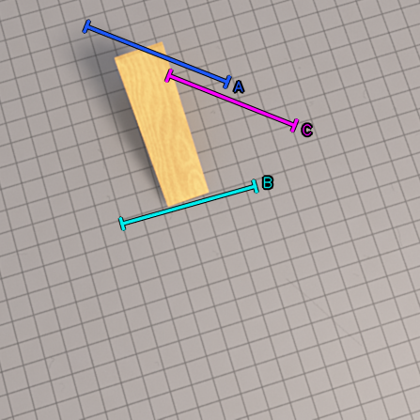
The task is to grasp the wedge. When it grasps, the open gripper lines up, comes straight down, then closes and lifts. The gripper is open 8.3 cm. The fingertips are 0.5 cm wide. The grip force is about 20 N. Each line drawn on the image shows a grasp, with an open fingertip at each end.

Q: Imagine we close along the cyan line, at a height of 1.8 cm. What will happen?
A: The fingers miss it, and close on air.
